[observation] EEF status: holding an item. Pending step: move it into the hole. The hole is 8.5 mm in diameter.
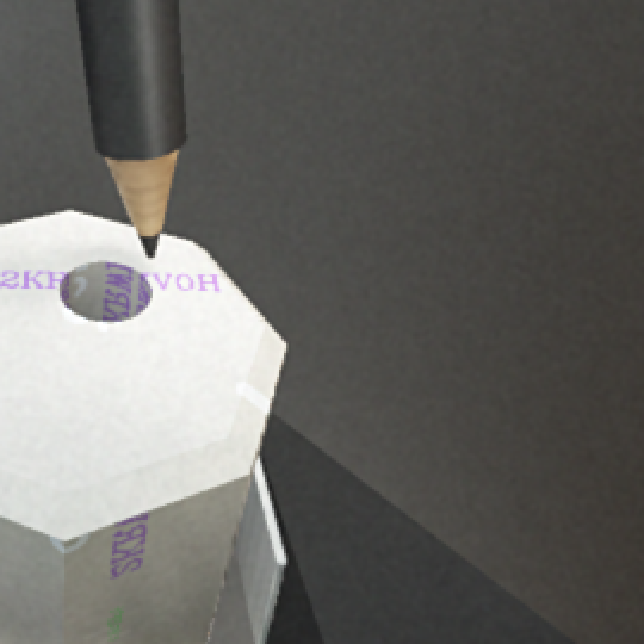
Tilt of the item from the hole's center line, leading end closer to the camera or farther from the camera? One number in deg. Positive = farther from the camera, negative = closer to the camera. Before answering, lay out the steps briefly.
If it were straight, the item would be seen about 52° from end-on
It's seen about 57° from end-on
Its back end leans 57 - 52 = 5° farther from the camera, so its leading end points closer to the camera
So: -5
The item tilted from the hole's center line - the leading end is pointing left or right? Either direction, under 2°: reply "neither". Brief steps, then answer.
Leading end at (151, 256)
20 mm back along its center line: (131, 47)
If it were straight, that would be at (171, 54)
The difference has a component of 40.2 px left
At about 12.76 px/mm, that's 40.2 / 12.76 = 3.2 mm
Its back end leans asin(3.2 / 20) = 9° that way, so its leading end points right
So: right
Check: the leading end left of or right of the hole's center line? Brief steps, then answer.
Leading end at (151, 256), hole at (105, 290)
Gap along the axis ≈ 1.3 mm
Pushed straight in, it lands at (150, 267)
Its miss has a component of 42.5 px right
Scale that way ≈ 10.83 px/mm
Offset = 42.5 / 10.83 = 3.9 mm
So: right
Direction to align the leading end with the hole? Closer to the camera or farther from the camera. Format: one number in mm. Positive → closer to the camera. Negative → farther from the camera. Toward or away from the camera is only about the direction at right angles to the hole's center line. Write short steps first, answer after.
Leading end at (151, 256), hole at (105, 290)
Gap along the axis ≈ 1.3 mm
Pushed straight in, it lands at (150, 267)
Its miss has a component of 27.0 px farther from the camera
Scale that way ≈ 6.92 px/mm
Offset = 27.0 / 6.92 = 3.9 mm
So: 3.9
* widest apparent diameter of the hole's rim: 93 px
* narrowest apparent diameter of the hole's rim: 61 px
